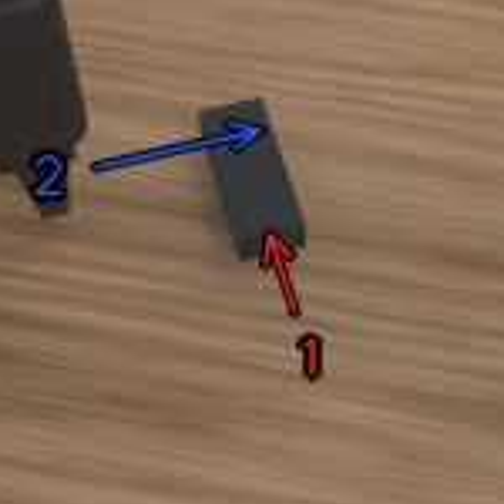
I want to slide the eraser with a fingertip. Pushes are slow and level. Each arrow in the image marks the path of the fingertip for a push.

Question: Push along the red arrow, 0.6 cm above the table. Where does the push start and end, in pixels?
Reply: From (295, 312) to (269, 235)

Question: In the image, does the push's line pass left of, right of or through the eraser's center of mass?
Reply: Through it

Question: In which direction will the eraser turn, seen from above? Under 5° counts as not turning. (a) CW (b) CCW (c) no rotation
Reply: c
